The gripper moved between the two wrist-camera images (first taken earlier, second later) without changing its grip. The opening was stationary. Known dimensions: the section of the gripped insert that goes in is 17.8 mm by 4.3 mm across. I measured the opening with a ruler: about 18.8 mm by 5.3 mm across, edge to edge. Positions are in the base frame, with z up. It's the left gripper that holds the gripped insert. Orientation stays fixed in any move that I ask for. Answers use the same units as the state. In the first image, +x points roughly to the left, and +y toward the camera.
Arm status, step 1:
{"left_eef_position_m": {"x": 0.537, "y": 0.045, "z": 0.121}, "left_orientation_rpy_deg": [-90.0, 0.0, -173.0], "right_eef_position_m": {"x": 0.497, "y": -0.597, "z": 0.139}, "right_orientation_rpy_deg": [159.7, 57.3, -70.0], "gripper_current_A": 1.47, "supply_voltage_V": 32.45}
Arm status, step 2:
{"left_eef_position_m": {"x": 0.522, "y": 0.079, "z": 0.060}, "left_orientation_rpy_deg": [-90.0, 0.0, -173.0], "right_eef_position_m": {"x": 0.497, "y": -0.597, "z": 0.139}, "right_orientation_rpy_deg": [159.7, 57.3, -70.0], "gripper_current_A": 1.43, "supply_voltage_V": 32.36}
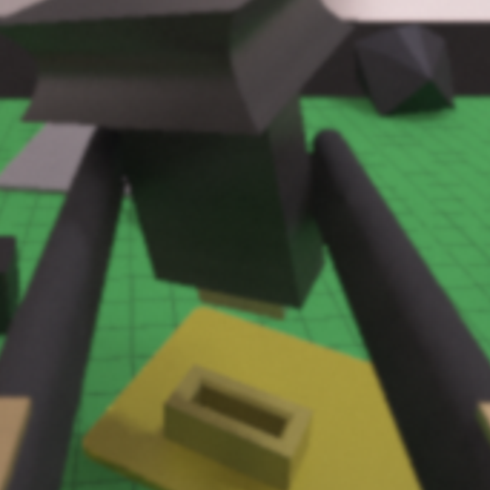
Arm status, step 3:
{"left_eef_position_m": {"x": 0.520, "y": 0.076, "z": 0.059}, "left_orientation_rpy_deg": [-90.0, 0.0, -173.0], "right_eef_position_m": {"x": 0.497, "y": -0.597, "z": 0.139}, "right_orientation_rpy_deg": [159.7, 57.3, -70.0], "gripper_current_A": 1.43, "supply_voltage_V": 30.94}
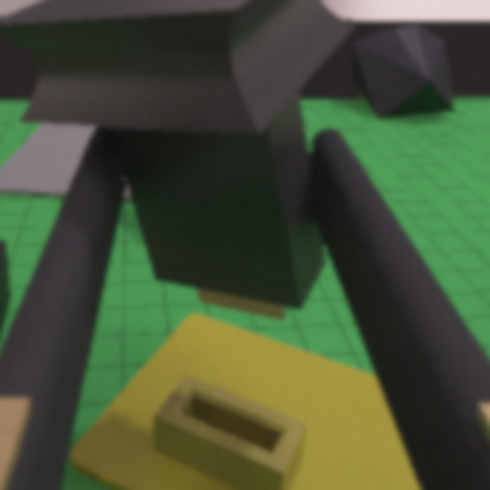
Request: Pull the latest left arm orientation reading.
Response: [-90.0, 0.0, -173.0]
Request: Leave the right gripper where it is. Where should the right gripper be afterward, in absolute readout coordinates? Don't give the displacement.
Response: {"x": 0.497, "y": -0.597, "z": 0.139}
